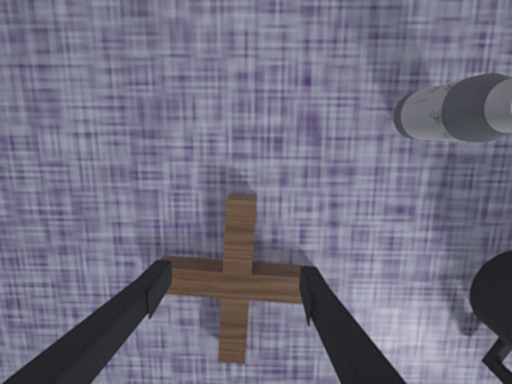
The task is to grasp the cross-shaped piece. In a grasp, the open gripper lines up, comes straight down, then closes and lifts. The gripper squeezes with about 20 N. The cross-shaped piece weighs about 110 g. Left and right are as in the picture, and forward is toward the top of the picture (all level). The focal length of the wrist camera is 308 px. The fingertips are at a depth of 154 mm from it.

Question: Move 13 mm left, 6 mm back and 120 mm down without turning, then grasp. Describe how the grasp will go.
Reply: It's held firmly, and lifts cleanly.

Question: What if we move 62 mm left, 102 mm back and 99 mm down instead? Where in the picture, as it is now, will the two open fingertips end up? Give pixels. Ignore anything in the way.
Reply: (140, 328) and (212, 331)

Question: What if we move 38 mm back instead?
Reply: (175, 338) and (297, 344)
